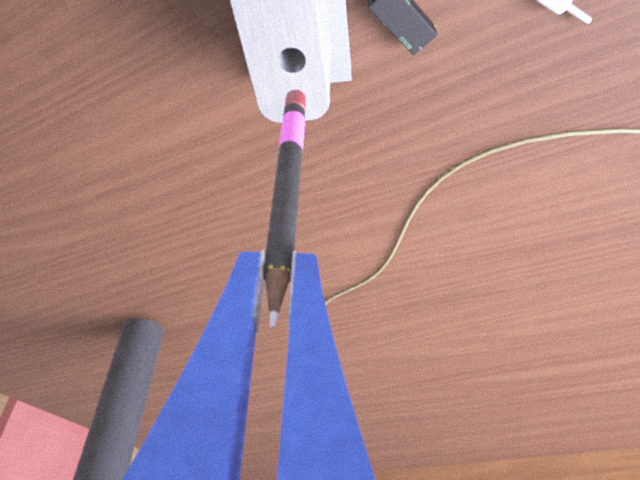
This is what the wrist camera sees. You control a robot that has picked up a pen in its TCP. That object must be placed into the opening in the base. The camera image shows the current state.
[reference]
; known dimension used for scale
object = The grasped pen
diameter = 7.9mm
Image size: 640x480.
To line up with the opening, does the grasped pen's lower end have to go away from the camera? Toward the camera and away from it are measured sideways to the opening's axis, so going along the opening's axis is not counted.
yes
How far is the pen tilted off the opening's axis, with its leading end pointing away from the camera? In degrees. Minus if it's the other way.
1
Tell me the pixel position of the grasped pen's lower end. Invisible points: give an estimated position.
[296, 97]
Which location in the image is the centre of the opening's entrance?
[292, 60]
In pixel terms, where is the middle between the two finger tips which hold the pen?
[279, 260]
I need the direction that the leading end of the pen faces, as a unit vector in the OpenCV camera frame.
[0.02, -0.76, 0.65]
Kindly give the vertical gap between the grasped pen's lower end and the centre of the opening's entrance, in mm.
31.0 mm
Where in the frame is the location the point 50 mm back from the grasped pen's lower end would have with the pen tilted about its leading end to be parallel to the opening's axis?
[286, 189]
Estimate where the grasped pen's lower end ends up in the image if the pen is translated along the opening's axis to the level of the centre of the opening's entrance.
[300, 54]
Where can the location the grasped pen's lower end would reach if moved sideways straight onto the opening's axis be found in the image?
[287, 103]
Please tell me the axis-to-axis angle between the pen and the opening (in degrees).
1°
